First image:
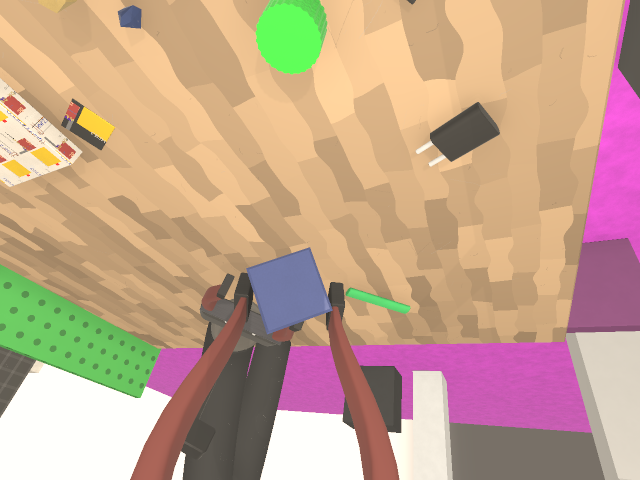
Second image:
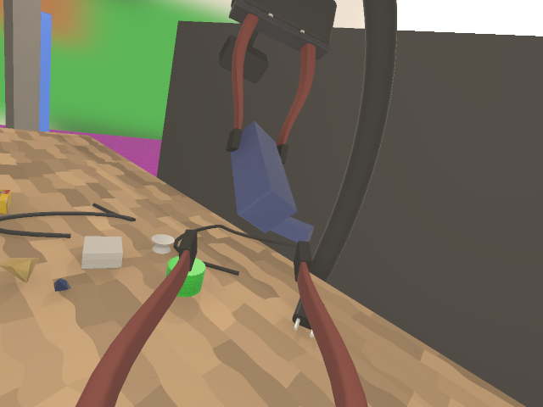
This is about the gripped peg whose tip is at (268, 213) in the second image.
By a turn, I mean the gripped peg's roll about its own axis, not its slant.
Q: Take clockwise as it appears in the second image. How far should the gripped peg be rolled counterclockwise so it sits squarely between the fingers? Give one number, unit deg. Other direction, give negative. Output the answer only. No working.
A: 25

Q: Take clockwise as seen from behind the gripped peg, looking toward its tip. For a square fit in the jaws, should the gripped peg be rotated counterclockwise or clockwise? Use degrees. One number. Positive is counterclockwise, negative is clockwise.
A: -25

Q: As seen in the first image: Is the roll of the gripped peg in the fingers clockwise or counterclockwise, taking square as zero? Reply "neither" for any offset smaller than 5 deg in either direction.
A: Counterclockwise
